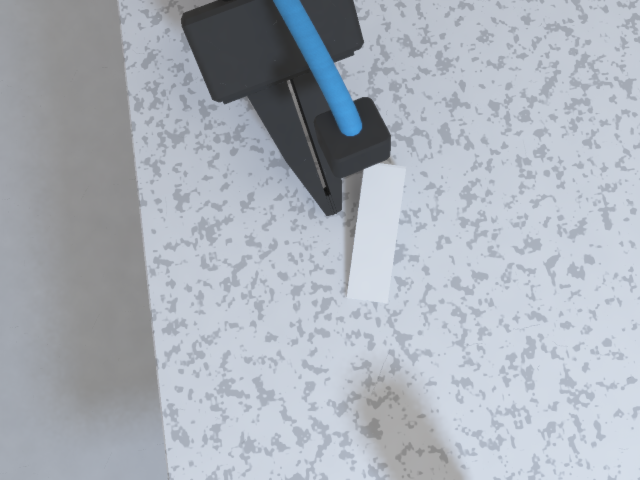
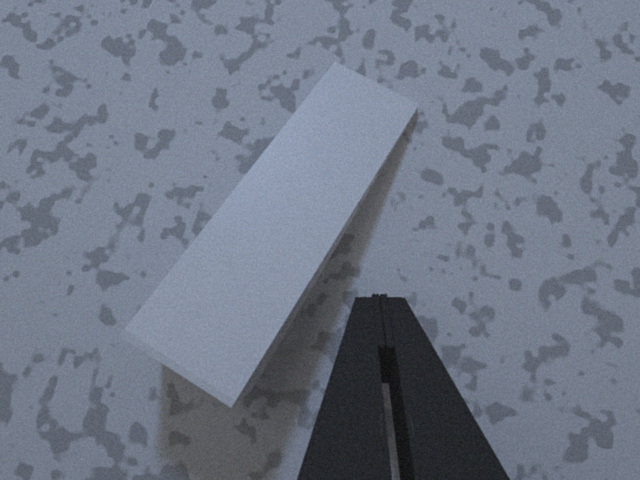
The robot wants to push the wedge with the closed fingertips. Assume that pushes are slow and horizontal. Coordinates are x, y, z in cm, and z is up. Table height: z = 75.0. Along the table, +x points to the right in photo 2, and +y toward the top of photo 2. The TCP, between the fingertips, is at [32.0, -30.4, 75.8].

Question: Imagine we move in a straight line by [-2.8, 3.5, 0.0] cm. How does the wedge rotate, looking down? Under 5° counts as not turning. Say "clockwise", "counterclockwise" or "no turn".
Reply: counterclockwise

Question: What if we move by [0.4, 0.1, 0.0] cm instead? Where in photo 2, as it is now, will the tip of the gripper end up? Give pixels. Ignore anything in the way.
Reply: [389, 310]

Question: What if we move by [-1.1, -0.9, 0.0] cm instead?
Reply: [342, 343]

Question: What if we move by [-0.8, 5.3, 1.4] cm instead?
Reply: [353, 136]
